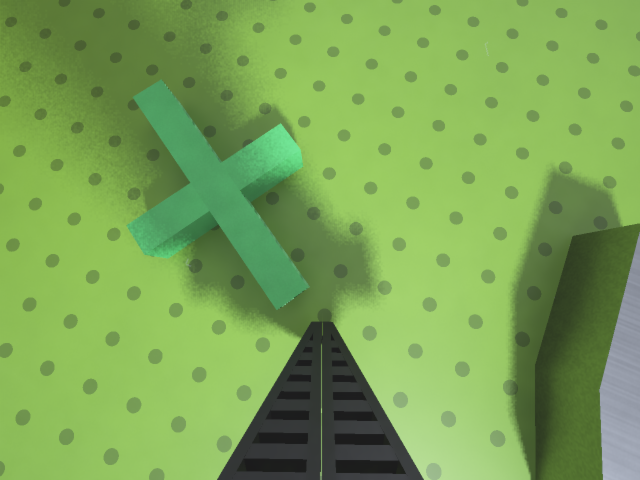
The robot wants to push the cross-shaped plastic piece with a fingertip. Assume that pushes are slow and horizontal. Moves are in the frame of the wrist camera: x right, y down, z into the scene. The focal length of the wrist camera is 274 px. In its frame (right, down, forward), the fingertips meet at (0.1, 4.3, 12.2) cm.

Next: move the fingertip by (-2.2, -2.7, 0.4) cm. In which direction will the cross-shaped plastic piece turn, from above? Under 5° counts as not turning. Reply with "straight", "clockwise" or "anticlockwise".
straight
